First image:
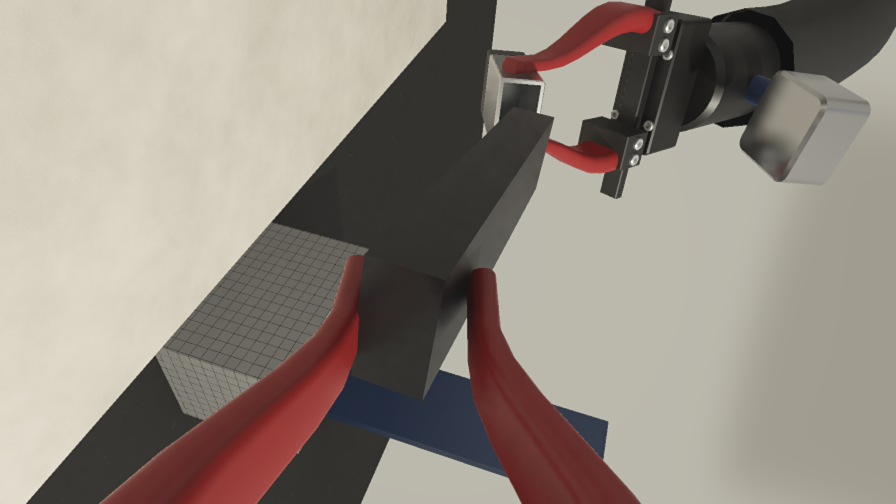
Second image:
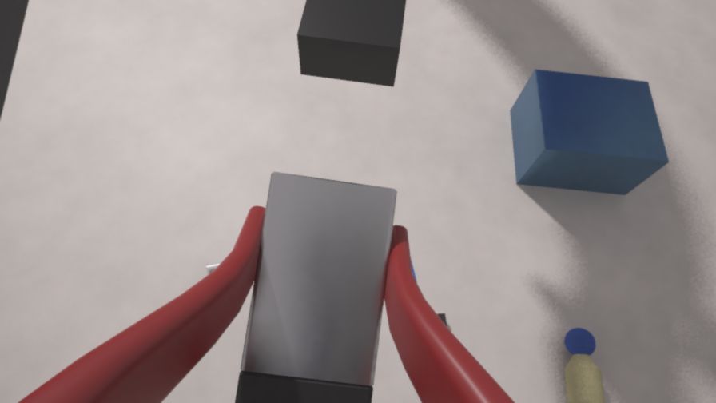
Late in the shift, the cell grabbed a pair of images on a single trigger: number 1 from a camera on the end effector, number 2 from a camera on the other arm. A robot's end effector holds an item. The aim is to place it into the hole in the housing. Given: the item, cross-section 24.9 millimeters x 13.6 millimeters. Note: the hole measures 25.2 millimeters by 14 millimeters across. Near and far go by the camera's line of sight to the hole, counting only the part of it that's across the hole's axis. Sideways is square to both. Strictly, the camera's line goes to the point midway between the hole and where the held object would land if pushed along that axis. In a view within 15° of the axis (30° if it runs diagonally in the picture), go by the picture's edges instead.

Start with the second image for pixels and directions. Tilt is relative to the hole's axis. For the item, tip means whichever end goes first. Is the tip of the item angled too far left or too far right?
Too far left
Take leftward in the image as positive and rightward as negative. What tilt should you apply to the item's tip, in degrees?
-2°
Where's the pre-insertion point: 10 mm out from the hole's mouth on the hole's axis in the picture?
(339, 145)
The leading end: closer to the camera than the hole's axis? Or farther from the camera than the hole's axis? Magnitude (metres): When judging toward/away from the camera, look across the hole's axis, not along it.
0.0016 m farther
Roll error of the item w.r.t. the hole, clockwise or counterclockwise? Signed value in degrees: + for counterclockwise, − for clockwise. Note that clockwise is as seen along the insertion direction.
-4
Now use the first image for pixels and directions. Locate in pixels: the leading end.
(525, 148)
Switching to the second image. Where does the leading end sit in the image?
(347, 62)
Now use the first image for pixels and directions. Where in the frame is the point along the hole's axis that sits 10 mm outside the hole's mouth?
(521, 125)
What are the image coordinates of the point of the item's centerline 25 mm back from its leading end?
(508, 171)
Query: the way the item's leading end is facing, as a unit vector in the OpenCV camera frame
[0.30, -0.42, 0.86]
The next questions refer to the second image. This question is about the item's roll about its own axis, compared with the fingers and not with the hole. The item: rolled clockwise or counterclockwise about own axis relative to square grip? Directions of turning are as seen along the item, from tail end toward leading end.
Clockwise
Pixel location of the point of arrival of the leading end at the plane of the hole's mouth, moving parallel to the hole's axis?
(330, 186)
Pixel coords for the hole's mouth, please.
(334, 185)
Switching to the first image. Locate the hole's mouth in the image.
(517, 117)
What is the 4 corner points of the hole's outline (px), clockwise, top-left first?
(503, 82), (541, 85), (530, 150), (495, 148)
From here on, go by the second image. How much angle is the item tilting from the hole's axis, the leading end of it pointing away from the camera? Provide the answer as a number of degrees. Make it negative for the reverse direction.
-20
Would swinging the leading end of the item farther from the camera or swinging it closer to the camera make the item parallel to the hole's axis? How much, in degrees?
20° farther
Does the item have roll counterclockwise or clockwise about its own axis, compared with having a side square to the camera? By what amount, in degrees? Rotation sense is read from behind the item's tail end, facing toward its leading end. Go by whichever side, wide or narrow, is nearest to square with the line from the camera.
7° clockwise
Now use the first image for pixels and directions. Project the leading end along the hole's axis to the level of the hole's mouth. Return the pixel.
(513, 119)
